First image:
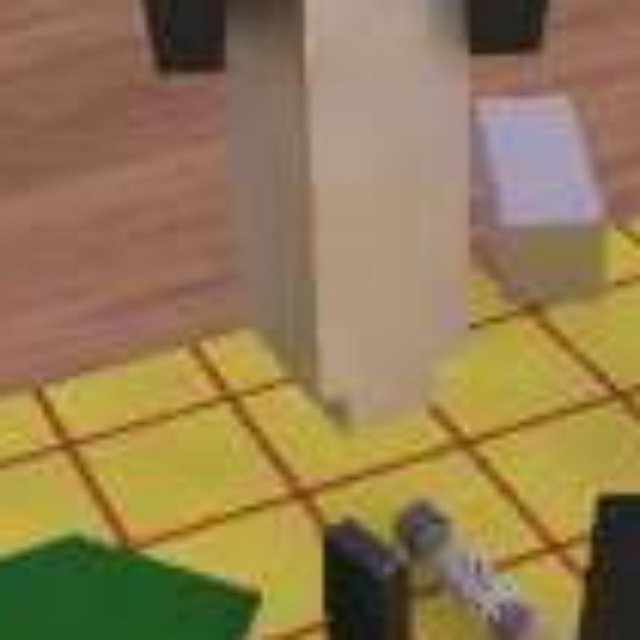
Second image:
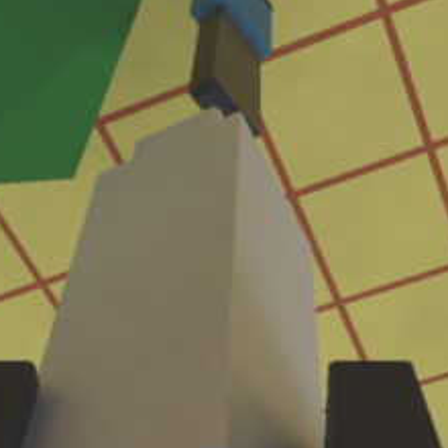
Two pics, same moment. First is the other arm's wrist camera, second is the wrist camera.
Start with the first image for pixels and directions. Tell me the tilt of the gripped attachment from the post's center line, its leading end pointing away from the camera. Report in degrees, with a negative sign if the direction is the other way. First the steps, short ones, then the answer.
If it were straight, the gripped attachment would be seen about 54° from end-on
It's seen about 54° from end-on
Its back end leans 54 - 54 = 0°
So: 0
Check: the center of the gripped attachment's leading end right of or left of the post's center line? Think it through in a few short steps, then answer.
Leading end at (351, 383), post at (365, 539)
Gap along the axis ≈ 27.2 mm
Pushed straight on, it lands at (355, 532)
Its miss has a component of 9.2 px left
Scale that way ≈ 6.78 px/mm
Offset = 9.2 / 6.78 = 1.4 mm
So: Left
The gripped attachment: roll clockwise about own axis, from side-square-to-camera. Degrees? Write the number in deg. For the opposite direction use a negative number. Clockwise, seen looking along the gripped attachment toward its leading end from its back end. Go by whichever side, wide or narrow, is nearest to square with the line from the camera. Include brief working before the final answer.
Across its leading end, its midline runs from (308, 398) to (395, 368)
Square to the camera, that would run from (302, 384) to (401, 382)
So it's rolled about 28° counterclockwise
So: -28
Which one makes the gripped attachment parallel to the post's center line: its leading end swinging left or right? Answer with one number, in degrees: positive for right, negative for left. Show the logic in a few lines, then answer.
Leading end at (351, 383)
50 mm back along its center line: (343, 58)
If it were straight, that would be at (343, 58)
The difference has a component of 0.0 px left
At about 8.02 px/mm, that's 0.0 / 8.02 = 0.0 mm
Its back end leans asin(0.0 / 50) = 0° that way
So: 0
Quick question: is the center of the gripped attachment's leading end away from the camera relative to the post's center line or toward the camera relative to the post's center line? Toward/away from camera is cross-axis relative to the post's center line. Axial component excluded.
Away
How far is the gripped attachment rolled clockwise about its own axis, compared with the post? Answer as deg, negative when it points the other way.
+11
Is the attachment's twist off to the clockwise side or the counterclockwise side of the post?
clockwise
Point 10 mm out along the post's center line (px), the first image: (364, 486)
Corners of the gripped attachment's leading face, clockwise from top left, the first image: (271, 358), (356, 330), (436, 409), (346, 440)
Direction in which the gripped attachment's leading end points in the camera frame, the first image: [0.06, 0.81, 0.58]
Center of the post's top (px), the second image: (224, 118)
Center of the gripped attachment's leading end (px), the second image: (209, 184)
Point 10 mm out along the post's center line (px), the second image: (222, 143)
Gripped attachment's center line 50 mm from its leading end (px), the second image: (188, 406)
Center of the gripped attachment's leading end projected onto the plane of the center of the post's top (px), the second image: (216, 109)
